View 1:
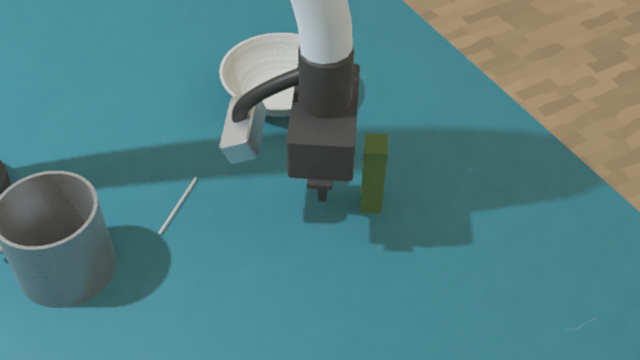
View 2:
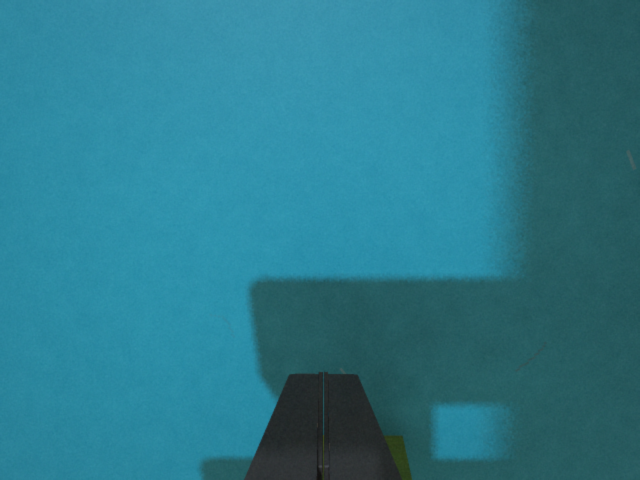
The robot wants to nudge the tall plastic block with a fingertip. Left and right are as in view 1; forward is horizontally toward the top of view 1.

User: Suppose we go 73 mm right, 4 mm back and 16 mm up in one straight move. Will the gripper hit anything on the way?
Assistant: Yes
